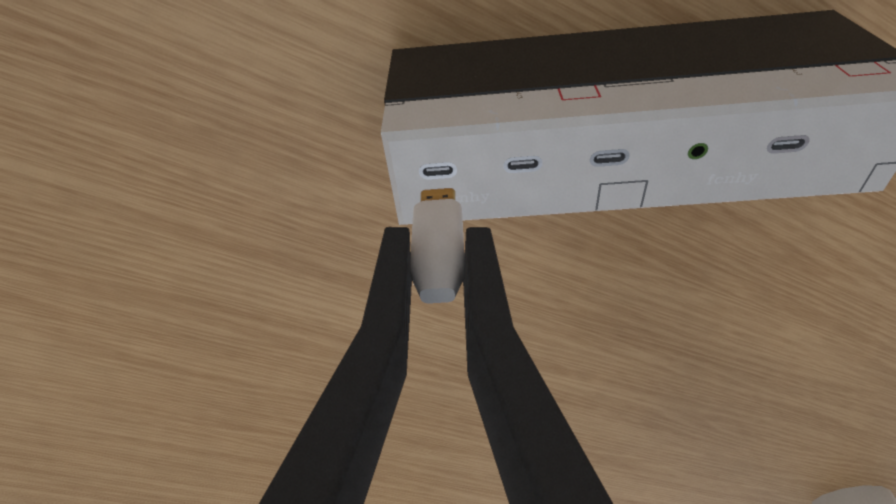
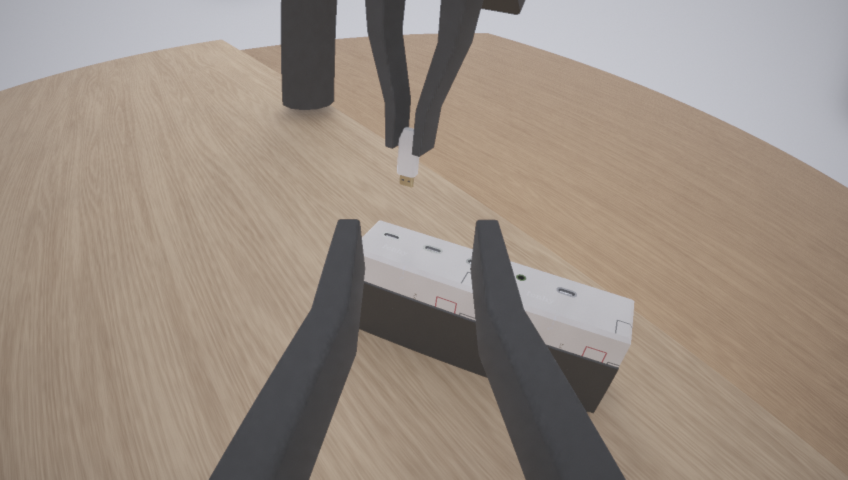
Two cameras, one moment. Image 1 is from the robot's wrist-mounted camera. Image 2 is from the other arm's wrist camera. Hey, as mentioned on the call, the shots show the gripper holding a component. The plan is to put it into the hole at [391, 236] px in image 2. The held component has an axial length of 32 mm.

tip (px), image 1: (437, 192)
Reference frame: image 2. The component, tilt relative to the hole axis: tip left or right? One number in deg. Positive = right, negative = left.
0
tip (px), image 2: (406, 185)
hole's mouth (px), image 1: (437, 170)
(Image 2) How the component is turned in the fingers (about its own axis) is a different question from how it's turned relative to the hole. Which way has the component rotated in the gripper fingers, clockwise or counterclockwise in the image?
Counterclockwise
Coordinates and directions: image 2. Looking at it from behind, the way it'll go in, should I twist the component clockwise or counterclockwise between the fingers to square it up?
clockwise
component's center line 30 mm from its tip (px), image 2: (410, 133)
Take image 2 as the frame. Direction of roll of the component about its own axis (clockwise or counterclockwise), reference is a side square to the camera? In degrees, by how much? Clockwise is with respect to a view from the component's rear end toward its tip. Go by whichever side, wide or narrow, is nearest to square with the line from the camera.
Hard to tell from this view: probably between 43° clockwise and 15° clockwise. I'd look again from closer, or from another side.
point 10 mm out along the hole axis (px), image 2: (392, 220)
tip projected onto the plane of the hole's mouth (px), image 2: (403, 226)
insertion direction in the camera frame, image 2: [-0.08, 0.82, 0.56]
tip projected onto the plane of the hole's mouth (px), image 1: (438, 133)
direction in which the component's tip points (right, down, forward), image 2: [-0.08, 0.82, 0.56]
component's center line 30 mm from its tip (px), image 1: (437, 286)
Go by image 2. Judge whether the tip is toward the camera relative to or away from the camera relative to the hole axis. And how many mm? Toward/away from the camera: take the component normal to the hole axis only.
away, 10.8 mm
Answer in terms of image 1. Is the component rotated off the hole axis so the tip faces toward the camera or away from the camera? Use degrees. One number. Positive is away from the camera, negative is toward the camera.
0
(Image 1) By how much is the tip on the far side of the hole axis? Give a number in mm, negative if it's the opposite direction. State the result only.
-12.5
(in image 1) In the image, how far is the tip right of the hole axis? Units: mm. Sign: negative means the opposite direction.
0.0
